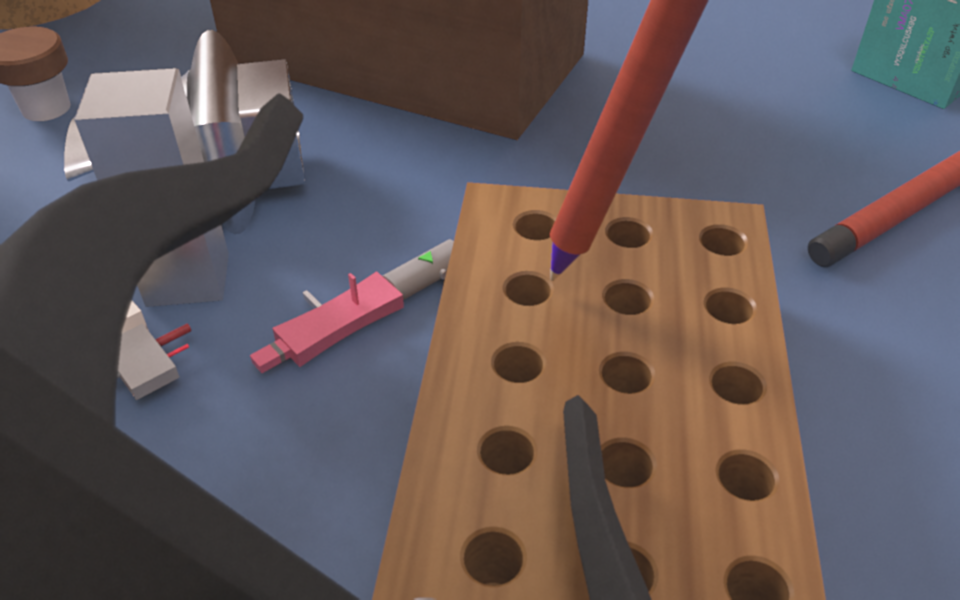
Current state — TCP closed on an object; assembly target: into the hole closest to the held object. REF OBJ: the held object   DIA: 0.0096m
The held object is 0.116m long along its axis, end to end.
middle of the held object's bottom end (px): [552, 279]
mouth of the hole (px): [528, 288]
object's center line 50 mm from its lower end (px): [634, 99]
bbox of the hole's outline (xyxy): [505, 272, 550, 304]
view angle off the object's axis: 51.1 deg
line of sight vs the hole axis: 46.2 deg
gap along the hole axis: 3.7 mm
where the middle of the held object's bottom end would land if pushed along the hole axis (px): [551, 291]
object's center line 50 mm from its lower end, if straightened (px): [566, 92]
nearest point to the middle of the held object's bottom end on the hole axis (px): [528, 276]

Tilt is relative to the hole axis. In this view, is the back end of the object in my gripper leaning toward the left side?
No

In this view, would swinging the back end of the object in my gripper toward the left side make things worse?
No

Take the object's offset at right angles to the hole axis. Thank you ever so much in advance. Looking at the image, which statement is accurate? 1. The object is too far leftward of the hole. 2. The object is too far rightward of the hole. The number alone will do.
2

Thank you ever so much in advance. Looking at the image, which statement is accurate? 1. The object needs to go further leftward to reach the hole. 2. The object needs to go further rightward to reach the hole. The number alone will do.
1

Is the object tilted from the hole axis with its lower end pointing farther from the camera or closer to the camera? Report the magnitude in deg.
closer, 2.2 deg

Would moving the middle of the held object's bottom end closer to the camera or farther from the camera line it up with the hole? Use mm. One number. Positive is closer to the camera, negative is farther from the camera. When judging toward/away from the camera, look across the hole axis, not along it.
-0.5
